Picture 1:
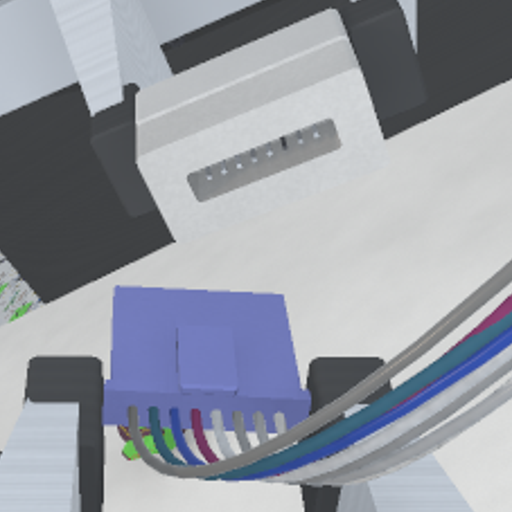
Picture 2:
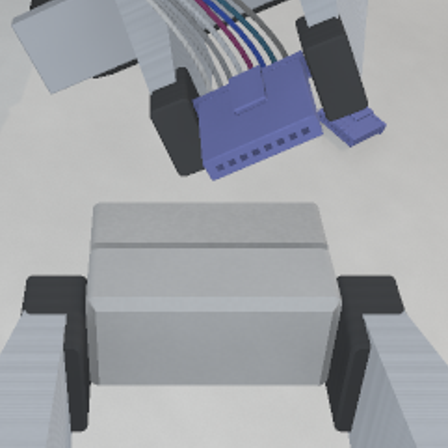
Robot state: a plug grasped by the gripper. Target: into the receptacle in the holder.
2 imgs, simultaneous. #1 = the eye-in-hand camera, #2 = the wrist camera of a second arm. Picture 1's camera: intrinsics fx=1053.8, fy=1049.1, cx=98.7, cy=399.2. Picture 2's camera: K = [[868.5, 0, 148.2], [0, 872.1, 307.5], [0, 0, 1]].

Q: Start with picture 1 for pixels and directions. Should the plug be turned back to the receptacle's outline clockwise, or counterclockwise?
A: counterclockwise
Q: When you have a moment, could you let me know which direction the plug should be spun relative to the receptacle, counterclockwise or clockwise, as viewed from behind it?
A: Counterclockwise
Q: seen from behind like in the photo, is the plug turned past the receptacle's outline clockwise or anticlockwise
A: clockwise
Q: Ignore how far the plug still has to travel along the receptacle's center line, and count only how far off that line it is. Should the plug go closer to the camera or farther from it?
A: Closer
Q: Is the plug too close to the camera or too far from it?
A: Too far
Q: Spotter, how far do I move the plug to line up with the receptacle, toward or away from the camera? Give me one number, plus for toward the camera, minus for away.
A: +2.8 mm
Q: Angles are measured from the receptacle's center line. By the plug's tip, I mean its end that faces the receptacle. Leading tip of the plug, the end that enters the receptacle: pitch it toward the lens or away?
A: Toward the lens
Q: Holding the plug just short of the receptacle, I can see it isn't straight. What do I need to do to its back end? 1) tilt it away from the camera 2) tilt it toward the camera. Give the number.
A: 1
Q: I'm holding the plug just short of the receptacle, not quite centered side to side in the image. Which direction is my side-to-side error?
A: Leftward.
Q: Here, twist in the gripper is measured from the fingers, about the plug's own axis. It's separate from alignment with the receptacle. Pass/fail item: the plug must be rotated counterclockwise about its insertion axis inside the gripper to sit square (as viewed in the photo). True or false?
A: True
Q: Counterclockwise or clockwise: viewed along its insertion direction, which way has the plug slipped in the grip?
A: It has slipped clockwise in the grip.
